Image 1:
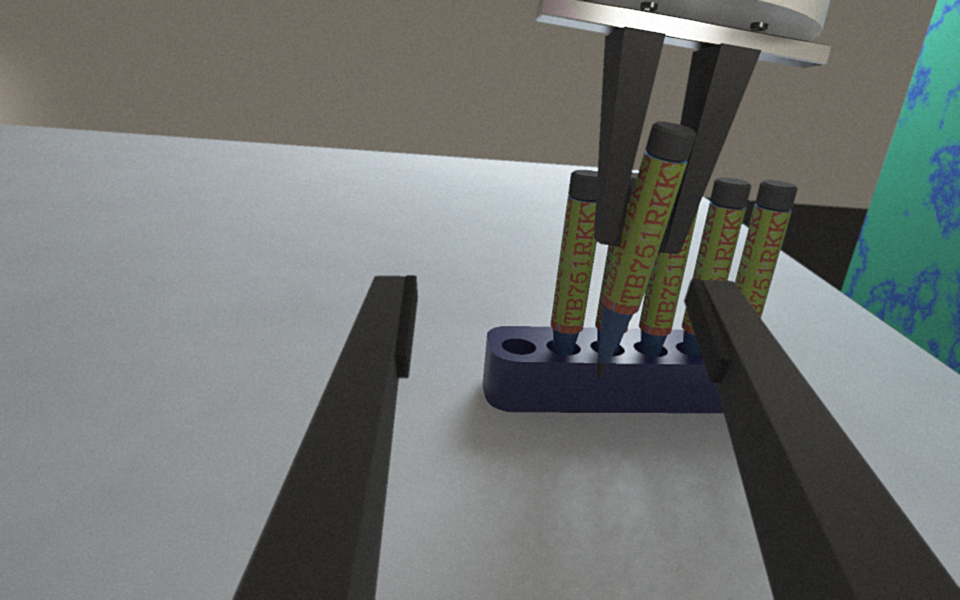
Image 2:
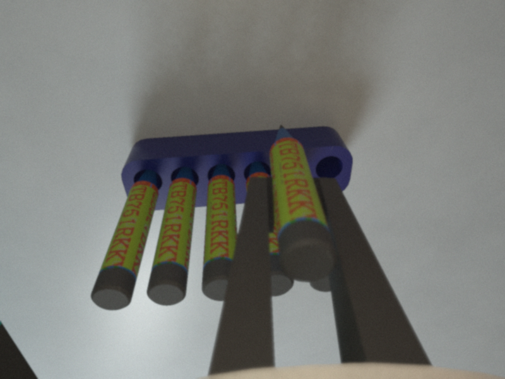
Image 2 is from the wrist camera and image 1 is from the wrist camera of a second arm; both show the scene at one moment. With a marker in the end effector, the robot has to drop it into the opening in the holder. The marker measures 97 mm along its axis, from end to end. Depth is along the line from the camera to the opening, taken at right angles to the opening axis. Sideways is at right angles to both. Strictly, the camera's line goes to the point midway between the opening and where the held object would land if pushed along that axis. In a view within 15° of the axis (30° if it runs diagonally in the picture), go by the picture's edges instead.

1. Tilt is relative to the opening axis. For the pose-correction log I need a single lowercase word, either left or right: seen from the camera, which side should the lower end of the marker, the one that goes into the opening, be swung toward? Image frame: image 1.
right

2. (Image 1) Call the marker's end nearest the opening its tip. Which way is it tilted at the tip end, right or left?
left

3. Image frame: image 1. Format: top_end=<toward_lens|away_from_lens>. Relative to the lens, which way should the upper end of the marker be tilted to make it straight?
top_end=away_from_lens

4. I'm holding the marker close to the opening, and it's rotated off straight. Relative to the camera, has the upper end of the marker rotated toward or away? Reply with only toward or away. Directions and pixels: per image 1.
toward

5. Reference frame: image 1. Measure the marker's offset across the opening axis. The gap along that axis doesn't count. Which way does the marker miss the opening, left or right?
right

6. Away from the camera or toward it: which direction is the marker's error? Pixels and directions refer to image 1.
Toward the camera.
